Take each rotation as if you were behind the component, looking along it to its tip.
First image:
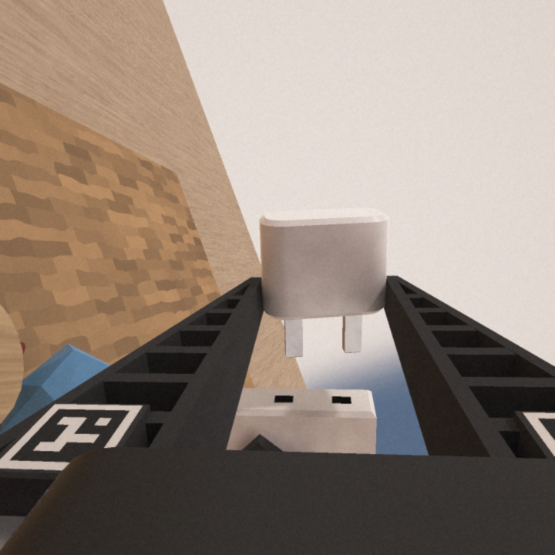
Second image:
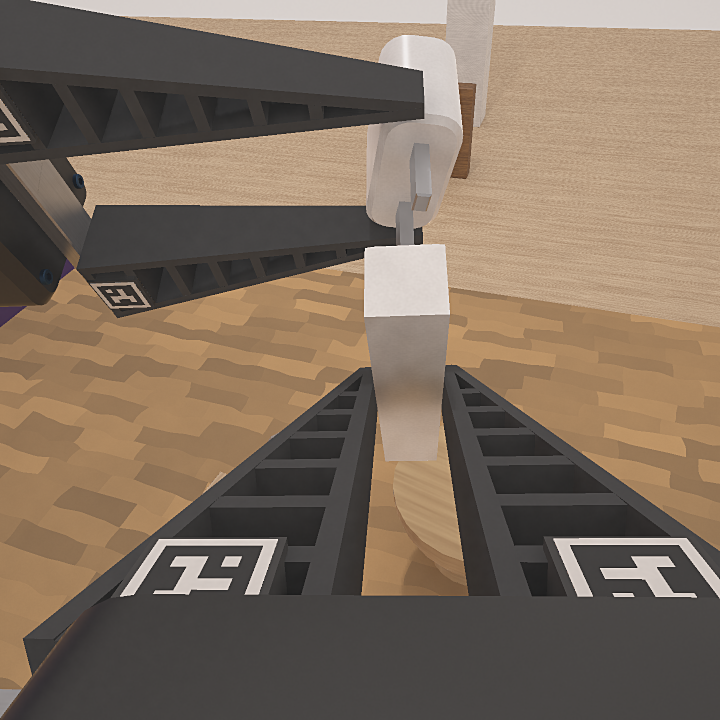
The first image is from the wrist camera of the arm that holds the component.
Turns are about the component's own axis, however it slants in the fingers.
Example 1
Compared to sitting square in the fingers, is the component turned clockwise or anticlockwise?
anticlockwise

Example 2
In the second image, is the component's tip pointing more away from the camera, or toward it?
toward
